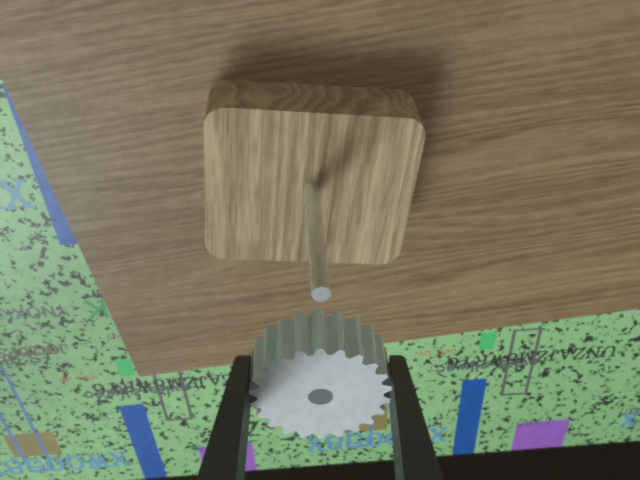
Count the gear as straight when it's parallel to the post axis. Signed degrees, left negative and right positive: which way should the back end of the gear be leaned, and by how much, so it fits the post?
+2°
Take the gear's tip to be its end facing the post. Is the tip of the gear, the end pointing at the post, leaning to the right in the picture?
Yes
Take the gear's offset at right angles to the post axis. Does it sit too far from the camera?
No.
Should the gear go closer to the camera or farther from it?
Farther
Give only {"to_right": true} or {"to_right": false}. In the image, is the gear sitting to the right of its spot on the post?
{"to_right": false}
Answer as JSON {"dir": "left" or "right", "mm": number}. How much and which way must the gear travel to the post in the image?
{"dir": "right", "mm": 2}
